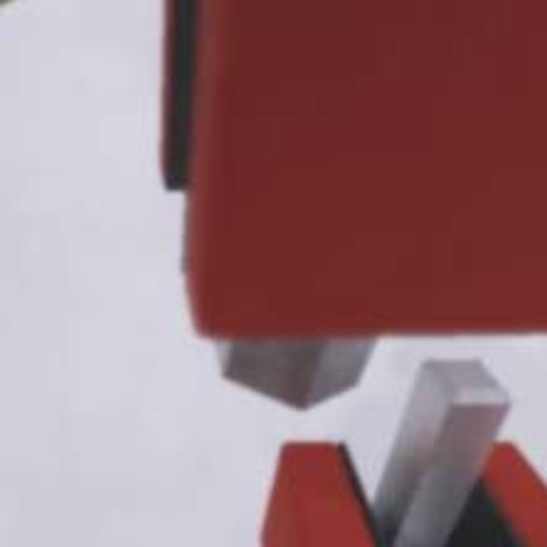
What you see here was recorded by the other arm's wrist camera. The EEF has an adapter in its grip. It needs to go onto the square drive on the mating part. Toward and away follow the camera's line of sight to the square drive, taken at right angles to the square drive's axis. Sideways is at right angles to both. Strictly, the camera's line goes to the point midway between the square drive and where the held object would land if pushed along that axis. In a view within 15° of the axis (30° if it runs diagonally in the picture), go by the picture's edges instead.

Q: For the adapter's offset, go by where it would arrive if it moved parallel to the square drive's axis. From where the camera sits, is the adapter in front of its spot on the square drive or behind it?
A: in front

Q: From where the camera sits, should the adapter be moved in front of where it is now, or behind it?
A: behind

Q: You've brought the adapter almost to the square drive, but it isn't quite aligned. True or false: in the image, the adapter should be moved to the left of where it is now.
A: False

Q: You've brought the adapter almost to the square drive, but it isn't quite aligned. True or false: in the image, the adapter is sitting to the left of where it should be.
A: True

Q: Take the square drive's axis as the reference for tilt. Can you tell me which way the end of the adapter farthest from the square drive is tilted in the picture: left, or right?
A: Right
